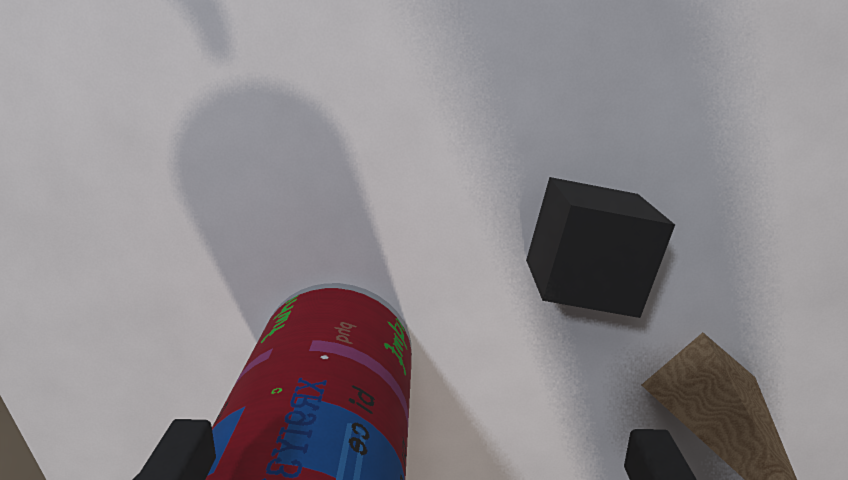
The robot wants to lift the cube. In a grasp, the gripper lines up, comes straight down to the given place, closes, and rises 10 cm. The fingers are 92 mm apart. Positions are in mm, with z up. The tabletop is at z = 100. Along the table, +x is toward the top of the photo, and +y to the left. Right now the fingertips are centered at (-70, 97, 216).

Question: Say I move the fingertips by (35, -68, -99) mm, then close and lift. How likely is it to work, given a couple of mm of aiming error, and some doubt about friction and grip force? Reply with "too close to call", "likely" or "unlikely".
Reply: unlikely

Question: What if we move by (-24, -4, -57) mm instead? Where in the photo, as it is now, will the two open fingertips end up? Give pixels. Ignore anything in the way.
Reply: (297, 380) and (573, 386)

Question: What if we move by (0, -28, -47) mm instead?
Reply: (362, 331) and (667, 337)
